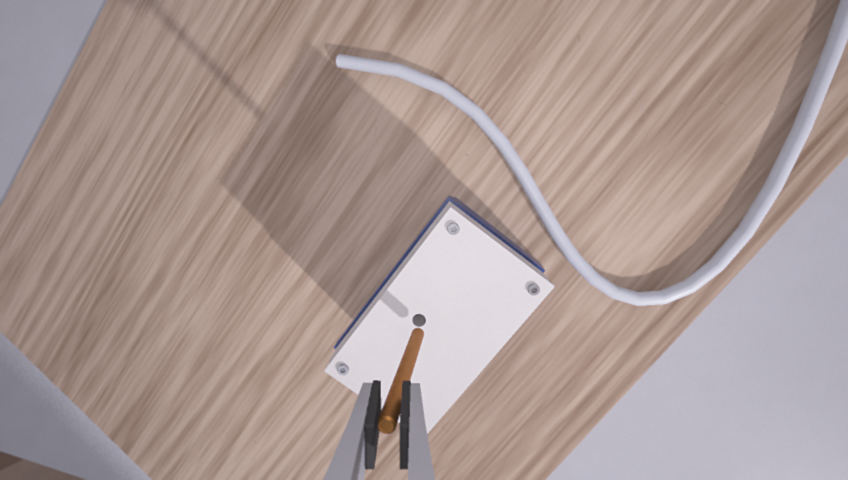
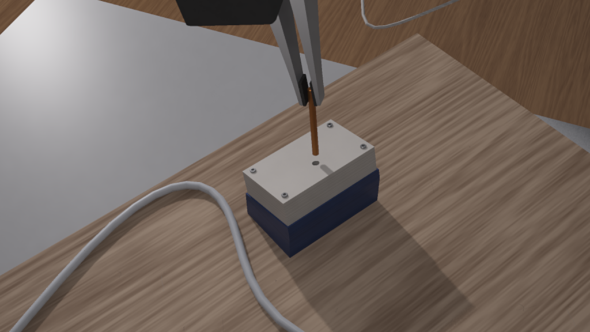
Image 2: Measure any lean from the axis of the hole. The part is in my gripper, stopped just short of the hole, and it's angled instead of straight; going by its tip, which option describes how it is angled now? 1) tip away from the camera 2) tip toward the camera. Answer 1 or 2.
1

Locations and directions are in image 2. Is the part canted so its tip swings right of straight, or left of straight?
Left

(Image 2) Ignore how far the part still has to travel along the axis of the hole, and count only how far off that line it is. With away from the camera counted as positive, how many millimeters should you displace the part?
-2.4 mm

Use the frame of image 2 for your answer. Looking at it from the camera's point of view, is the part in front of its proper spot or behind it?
behind

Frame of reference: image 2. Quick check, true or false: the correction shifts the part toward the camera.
True

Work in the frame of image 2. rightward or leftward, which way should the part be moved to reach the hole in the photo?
leftward

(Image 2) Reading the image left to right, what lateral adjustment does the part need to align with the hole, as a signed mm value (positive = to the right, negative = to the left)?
-1.0 mm
